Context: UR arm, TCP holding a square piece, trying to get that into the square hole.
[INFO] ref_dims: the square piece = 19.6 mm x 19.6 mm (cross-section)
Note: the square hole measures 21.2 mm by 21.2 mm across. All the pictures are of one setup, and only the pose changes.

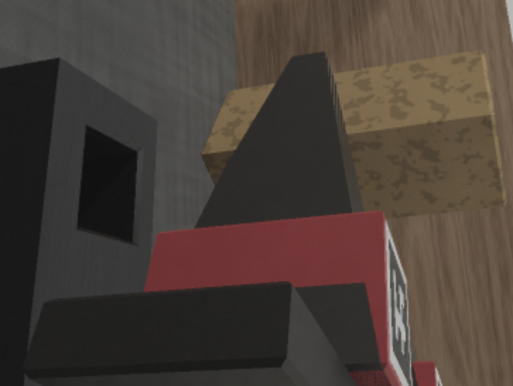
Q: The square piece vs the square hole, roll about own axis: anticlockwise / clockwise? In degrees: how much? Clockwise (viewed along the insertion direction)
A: clockwise, 34 degrees
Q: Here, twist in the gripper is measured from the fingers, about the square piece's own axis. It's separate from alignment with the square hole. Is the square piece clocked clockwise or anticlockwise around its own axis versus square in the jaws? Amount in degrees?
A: clockwise, 15 degrees
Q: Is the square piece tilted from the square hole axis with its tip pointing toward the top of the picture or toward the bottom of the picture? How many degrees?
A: 0 degrees
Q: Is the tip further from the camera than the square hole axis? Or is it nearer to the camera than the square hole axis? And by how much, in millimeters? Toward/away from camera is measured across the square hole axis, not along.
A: nearer, 7 mm
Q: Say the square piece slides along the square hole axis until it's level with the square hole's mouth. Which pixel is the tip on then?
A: (93, 178)

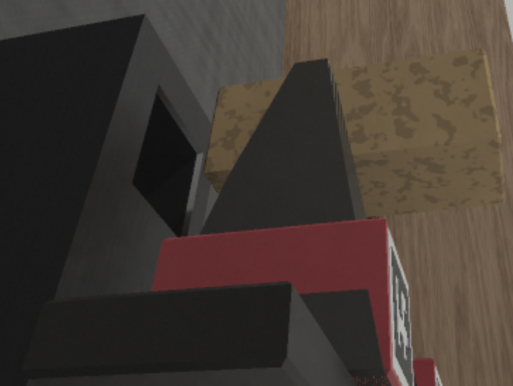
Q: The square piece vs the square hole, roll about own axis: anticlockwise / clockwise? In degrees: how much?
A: 0 degrees
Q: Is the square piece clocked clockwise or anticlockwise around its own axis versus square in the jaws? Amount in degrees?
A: 0 degrees
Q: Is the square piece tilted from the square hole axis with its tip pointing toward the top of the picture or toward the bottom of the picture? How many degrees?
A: 0 degrees
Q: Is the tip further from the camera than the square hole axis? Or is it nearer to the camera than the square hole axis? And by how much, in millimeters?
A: 0 mm
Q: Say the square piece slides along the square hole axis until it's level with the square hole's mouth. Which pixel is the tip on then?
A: (172, 166)

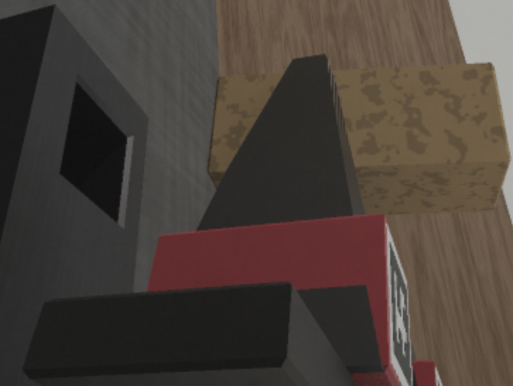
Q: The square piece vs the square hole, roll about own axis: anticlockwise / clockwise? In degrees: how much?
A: anticlockwise, 3 degrees
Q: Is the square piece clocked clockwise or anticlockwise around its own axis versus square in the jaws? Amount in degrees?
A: anticlockwise, 7 degrees
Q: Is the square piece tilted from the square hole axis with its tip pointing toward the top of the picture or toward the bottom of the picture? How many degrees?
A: up, 10 degrees
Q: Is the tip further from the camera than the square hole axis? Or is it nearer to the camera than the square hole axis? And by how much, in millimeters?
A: nearer, 3 mm
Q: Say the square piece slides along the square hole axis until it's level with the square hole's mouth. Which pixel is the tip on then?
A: (97, 177)

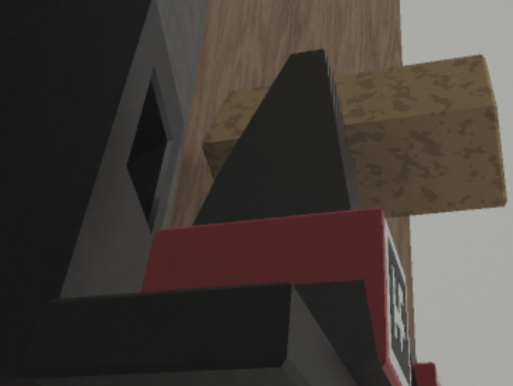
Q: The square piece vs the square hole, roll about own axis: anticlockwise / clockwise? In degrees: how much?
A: clockwise, 21 degrees
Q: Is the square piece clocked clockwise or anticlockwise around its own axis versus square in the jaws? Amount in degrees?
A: clockwise, 21 degrees
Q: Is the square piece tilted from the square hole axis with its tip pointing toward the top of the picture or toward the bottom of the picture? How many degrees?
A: down, 9 degrees
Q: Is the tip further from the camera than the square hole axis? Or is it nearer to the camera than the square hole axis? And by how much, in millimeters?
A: further, 2 mm
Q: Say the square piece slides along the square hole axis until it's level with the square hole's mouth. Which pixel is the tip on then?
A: (154, 157)

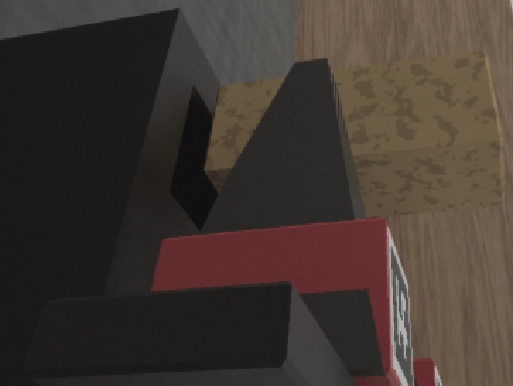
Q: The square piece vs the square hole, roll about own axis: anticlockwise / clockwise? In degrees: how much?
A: 0 degrees
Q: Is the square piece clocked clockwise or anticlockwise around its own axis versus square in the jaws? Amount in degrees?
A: 0 degrees
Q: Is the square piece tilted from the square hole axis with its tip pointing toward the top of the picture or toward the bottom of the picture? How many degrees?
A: up, 1 degree
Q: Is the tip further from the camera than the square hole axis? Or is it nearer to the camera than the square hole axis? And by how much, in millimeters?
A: further, 6 mm
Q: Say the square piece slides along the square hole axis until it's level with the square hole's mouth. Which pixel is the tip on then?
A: (218, 158)

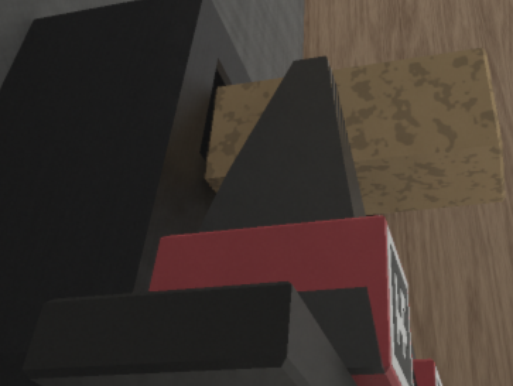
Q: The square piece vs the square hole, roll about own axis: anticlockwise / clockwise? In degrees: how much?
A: anticlockwise, 5 degrees
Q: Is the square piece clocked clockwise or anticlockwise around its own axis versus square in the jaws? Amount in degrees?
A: anticlockwise, 5 degrees
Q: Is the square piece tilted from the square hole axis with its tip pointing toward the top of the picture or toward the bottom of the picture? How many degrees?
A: 0 degrees
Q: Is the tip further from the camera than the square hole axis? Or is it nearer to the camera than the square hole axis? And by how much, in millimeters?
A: nearer, 3 mm
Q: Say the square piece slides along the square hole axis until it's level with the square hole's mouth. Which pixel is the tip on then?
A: (227, 158)

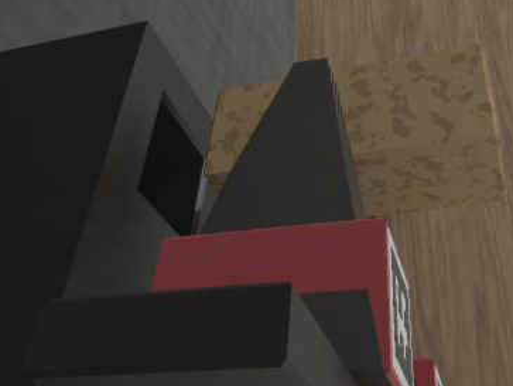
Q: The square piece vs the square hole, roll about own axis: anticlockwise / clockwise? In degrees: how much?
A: 0 degrees
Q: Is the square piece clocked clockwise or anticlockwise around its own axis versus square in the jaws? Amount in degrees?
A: 0 degrees
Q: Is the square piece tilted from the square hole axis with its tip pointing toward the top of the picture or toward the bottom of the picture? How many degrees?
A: 0 degrees
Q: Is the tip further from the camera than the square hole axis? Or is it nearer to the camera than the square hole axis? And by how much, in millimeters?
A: 0 mm
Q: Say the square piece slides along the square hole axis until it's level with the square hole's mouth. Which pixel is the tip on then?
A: (178, 168)
